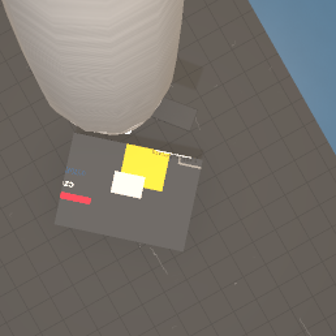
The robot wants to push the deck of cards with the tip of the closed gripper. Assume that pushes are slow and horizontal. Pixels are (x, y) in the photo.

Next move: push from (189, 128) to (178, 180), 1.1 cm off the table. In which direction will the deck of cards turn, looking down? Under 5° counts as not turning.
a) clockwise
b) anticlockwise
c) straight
a

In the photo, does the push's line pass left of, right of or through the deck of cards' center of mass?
Right of it

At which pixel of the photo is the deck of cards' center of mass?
(128, 191)

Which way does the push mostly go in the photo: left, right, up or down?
down
